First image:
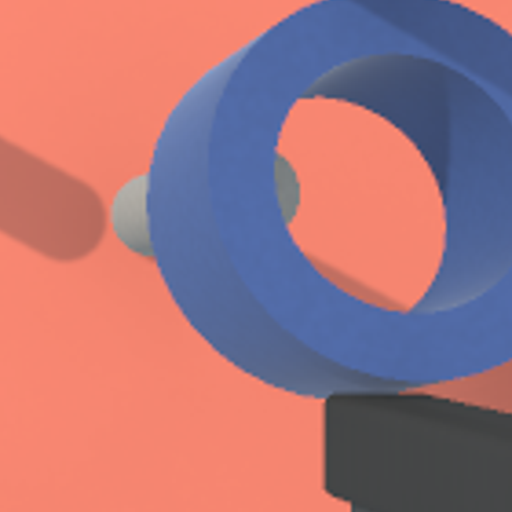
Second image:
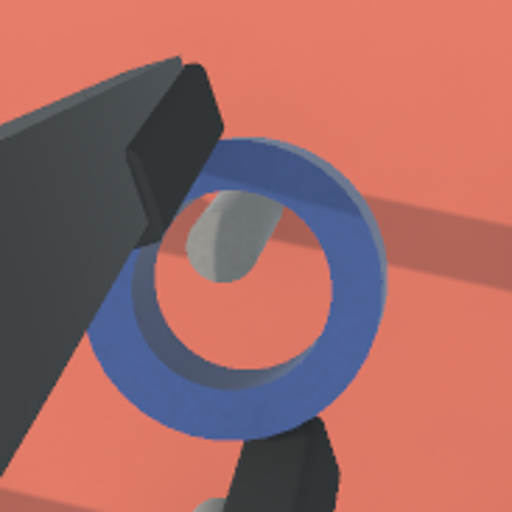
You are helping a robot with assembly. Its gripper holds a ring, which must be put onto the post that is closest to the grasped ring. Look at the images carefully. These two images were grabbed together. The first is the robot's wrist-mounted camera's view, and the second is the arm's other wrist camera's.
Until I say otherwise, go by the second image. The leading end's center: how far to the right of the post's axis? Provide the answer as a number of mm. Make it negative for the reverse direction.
3.2

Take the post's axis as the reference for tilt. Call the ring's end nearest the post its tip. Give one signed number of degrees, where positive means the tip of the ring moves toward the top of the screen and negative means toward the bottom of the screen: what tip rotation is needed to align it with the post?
7

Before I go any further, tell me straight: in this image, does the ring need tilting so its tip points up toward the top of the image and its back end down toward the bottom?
Yes

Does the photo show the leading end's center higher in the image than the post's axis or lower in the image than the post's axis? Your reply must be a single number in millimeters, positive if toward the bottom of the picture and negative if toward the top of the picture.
1.4

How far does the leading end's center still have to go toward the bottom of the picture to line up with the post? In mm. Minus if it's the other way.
-1.4

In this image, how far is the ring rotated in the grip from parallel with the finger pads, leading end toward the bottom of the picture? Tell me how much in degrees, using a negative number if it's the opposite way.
12

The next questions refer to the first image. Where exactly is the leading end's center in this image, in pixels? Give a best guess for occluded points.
(326, 216)

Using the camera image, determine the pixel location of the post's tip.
(253, 192)

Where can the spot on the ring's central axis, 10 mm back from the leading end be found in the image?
(392, 186)

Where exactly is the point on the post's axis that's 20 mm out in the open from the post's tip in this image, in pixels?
(368, 165)

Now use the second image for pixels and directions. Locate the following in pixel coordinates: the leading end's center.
(247, 277)

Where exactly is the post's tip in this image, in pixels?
(222, 247)

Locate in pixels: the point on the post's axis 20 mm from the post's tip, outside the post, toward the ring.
(190, 296)

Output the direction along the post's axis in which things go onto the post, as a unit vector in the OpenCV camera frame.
[0.00, -0.13, 0.99]

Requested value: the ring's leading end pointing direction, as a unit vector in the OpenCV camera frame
[0.00, 0.00, 1.00]

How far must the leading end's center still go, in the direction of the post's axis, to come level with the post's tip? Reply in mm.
6.6 mm

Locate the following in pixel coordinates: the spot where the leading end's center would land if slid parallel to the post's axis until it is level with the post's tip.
(256, 261)

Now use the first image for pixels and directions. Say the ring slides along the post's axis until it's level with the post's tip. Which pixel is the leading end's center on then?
(289, 222)

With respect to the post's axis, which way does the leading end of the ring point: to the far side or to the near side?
near side
